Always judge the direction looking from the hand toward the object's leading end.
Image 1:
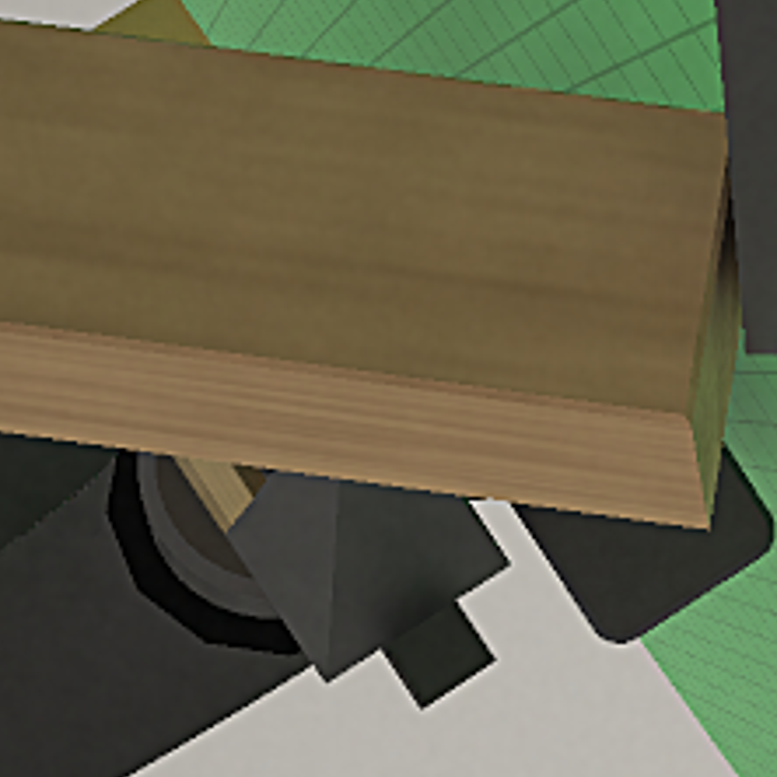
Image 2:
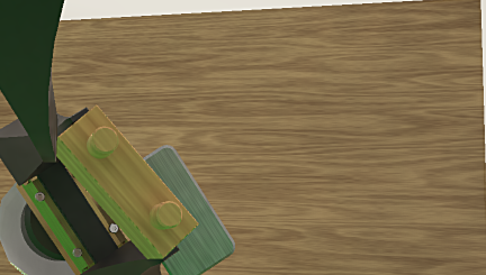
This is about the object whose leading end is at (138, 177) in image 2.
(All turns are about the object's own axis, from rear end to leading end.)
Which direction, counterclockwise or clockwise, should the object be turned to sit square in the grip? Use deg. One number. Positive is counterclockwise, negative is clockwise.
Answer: +8
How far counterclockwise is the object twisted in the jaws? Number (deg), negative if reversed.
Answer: -8
